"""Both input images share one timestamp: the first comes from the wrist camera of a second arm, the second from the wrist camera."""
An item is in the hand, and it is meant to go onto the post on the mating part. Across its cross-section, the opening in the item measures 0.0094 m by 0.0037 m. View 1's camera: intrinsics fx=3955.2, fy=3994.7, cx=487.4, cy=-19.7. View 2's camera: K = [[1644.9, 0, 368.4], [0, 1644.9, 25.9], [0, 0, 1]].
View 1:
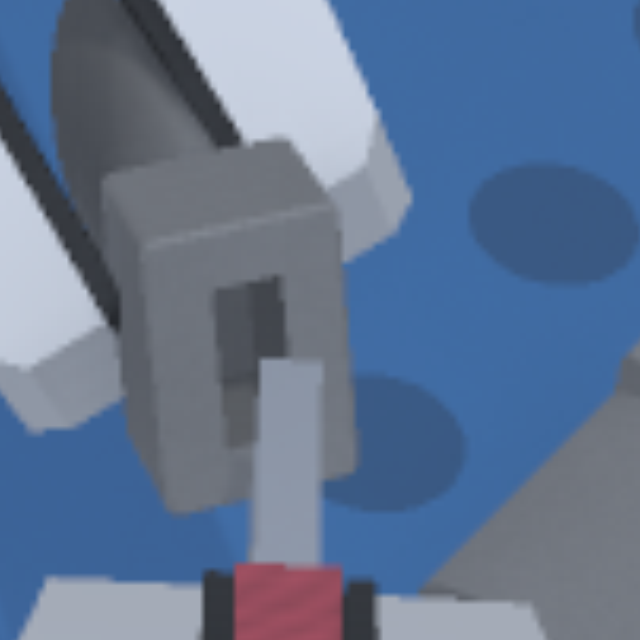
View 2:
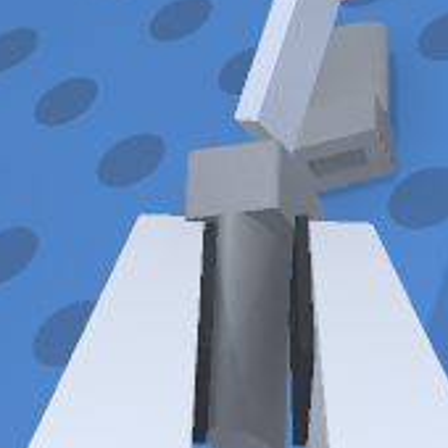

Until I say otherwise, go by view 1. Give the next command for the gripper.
Swing the item's back end 18° right, pivoting on its leading end. Twist it 9° counterclockwise, as seen from its back end. Move the item 1.7 mm right and 1.3 mm farther from the camera. Then push it straight on.
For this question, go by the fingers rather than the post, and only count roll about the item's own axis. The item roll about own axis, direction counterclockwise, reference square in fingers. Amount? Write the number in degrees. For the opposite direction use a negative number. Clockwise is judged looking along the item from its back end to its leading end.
21
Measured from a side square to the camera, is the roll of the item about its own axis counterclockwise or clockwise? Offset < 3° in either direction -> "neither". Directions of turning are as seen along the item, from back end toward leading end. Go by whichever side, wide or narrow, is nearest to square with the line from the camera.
counterclockwise
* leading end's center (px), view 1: (253, 363)
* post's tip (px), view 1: (285, 437)
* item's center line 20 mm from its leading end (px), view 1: (151, 194)
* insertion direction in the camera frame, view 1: [0.04, 0.38, -0.92]
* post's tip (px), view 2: (263, 136)
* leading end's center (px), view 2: (257, 176)
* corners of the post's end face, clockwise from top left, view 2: (233, 118), (256, 120), (291, 154), (269, 152)
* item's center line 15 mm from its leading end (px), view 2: (252, 304)
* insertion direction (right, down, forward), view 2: [0.27, -0.87, 0.41]
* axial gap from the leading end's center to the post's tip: 5.3 mm
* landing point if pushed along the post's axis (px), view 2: (271, 133)
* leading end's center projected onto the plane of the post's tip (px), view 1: (252, 413)
